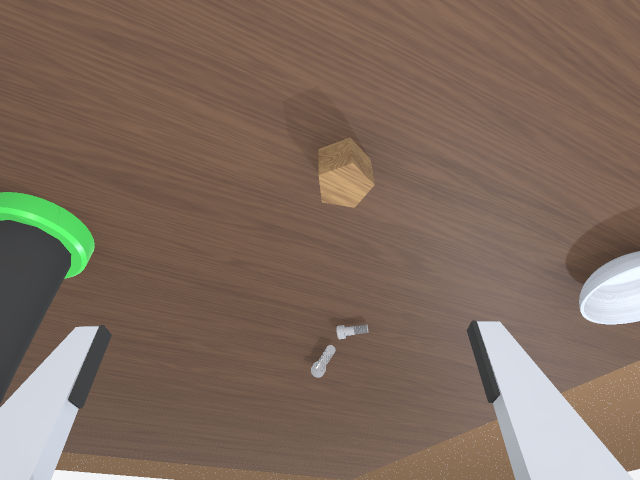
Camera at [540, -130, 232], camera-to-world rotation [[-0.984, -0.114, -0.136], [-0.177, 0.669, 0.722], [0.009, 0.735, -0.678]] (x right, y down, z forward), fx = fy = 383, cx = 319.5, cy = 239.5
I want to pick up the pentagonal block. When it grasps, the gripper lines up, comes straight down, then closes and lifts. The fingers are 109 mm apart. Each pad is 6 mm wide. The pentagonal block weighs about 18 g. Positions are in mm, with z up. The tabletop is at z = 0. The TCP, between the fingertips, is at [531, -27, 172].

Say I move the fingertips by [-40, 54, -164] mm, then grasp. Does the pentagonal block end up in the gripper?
Yes

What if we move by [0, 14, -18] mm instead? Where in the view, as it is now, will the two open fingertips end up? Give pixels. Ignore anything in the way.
[135, 305] and [437, 301]
